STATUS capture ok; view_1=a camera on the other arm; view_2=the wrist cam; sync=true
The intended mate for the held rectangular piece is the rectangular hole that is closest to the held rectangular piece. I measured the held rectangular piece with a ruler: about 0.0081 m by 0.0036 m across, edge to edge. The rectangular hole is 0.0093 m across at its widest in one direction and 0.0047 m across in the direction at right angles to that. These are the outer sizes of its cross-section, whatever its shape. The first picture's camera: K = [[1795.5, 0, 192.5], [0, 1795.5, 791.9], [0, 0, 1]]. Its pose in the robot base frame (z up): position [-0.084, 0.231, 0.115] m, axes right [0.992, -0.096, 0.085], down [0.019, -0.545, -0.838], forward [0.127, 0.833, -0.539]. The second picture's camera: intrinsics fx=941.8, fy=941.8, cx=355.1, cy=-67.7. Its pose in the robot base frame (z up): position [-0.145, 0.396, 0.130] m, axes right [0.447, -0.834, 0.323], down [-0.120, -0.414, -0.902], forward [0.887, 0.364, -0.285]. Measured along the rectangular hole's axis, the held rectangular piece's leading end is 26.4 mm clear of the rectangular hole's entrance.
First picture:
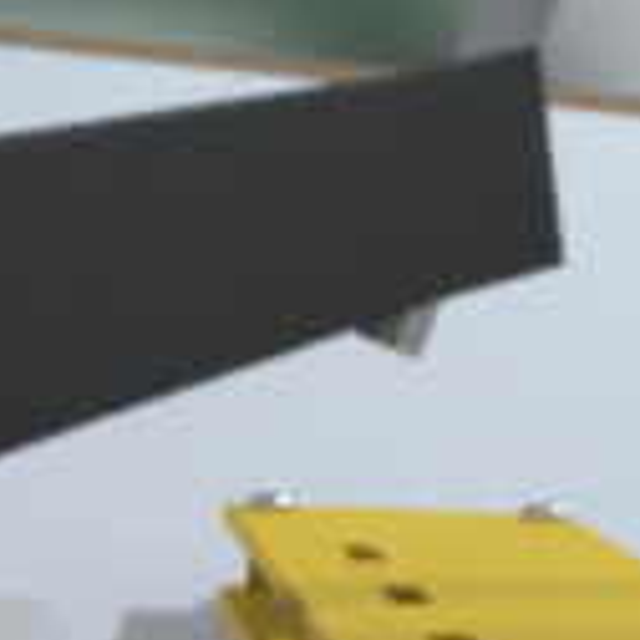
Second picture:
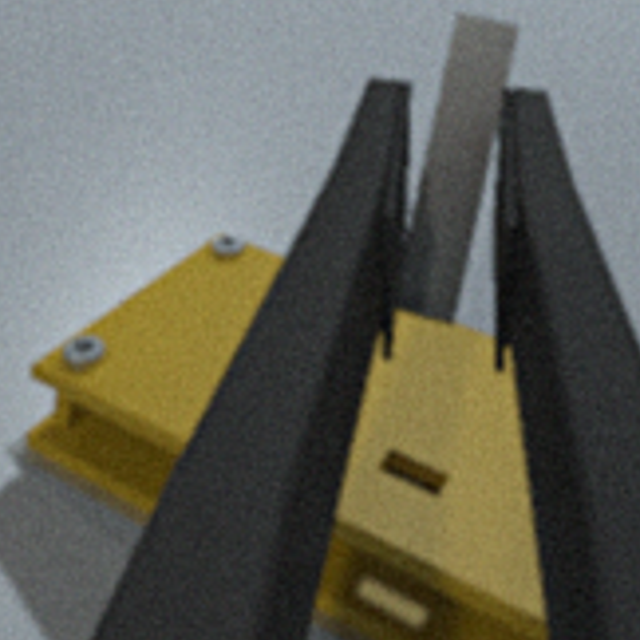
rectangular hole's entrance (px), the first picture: [406, 595]
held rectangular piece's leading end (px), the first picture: [386, 348]
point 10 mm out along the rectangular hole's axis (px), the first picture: [415, 505]
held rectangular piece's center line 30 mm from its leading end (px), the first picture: [494, 61]
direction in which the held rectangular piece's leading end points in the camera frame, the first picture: [-0.34, 0.90, 0.27]
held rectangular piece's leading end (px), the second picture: [422, 315]
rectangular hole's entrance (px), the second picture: [413, 472]
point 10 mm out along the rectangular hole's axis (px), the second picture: [422, 408]
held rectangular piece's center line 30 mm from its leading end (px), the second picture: [473, 84]
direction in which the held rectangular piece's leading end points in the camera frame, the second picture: [-0.23, 0.97, -0.07]
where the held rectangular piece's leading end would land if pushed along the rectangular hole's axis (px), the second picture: [397, 493]
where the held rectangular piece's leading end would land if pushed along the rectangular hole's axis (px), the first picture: [363, 593]

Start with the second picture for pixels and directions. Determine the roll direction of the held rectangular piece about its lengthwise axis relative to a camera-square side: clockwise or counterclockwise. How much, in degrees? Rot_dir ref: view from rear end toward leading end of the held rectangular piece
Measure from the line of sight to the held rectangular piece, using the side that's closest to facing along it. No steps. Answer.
counterclockwise, 4.1°

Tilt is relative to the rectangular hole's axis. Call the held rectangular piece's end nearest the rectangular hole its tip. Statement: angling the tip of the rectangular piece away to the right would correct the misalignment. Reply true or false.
true

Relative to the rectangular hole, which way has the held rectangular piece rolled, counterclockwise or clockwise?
counterclockwise

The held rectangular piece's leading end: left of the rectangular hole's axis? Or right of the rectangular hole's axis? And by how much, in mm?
left, 1.7 mm

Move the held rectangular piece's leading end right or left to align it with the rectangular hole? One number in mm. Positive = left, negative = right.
-1.7

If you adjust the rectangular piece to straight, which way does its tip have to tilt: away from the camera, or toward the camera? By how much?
Away from the camera, 15.8 degrees

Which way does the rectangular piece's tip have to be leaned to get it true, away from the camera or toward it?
Away

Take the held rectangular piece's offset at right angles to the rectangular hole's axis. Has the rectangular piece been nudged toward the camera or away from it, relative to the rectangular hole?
Toward it

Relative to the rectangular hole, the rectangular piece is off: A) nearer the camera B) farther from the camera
A
